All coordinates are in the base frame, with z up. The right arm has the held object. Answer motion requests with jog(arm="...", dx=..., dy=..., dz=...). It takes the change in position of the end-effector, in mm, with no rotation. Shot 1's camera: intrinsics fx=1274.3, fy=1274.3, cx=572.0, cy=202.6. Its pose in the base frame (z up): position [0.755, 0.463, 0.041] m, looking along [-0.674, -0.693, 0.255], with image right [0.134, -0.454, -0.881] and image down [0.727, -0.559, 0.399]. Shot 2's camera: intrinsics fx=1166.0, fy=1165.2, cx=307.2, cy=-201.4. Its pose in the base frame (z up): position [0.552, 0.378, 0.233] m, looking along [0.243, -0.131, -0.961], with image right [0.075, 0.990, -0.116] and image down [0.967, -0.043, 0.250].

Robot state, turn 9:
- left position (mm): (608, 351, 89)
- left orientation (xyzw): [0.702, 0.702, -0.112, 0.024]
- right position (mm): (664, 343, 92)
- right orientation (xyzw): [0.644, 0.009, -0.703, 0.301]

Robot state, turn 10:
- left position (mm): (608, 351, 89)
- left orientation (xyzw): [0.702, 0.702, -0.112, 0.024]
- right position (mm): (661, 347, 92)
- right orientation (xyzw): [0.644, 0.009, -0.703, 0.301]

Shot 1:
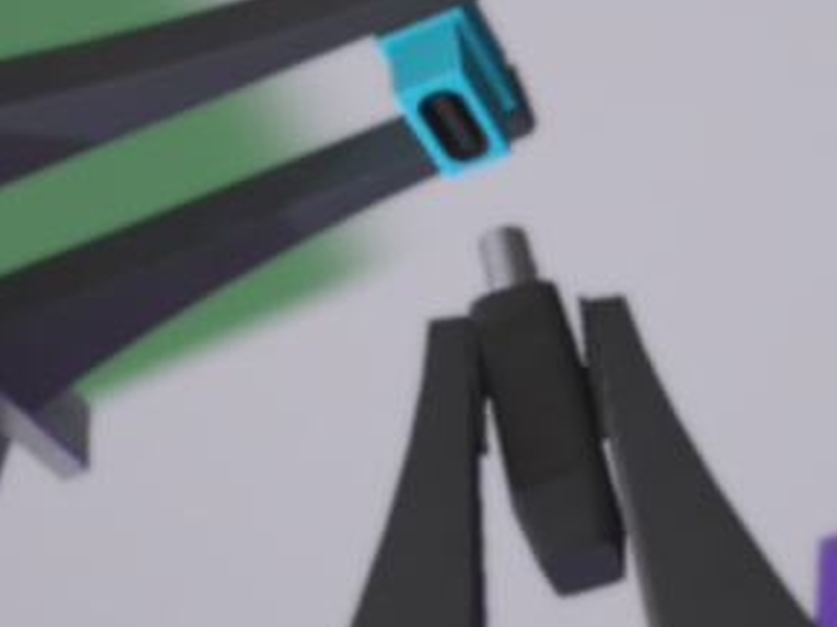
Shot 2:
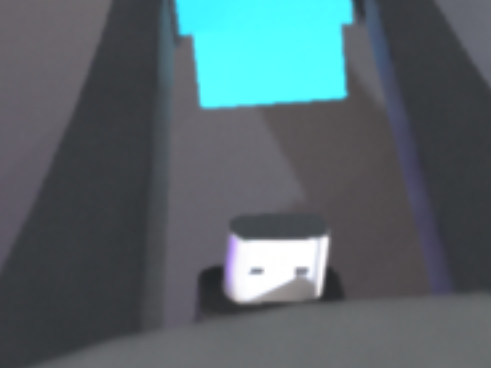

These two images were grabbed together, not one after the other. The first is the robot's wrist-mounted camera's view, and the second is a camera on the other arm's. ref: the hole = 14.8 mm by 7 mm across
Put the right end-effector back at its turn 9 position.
jog(arm="right", dx=3, dy=-4, dz=0)

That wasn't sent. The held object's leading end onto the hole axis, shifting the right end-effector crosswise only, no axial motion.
jog(arm="right", dx=0, dy=2, dz=4)

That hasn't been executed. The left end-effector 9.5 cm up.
jog(arm="left", dx=0, dy=0, dz=95)
